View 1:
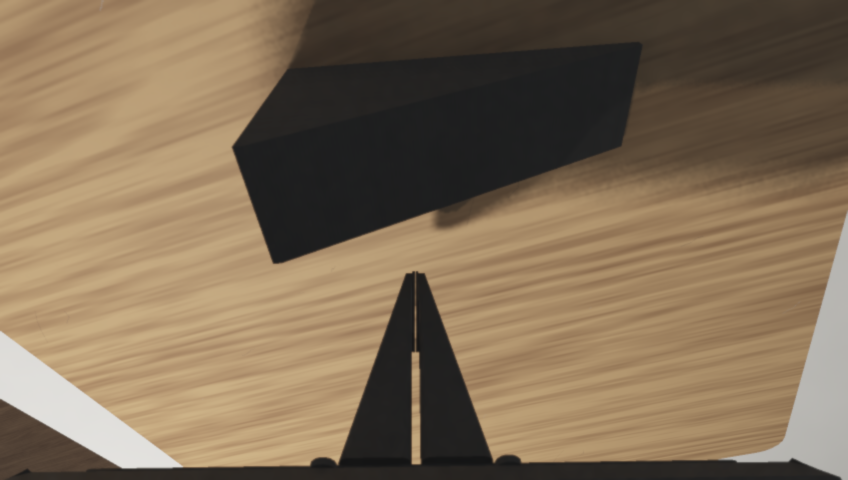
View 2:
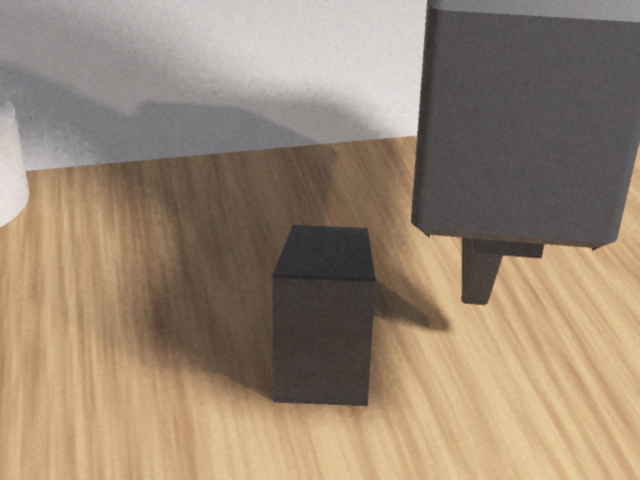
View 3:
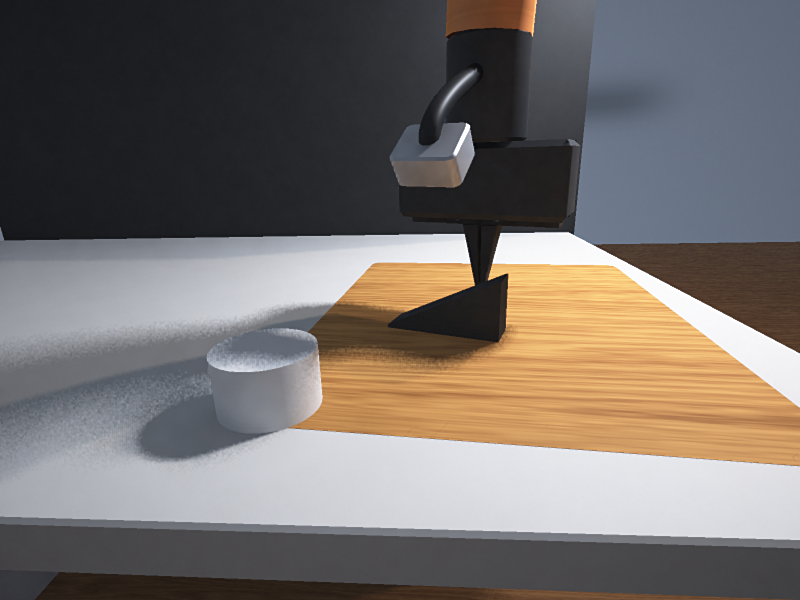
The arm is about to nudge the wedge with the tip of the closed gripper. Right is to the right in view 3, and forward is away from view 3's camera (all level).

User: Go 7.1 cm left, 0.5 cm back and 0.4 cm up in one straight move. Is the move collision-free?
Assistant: Yes
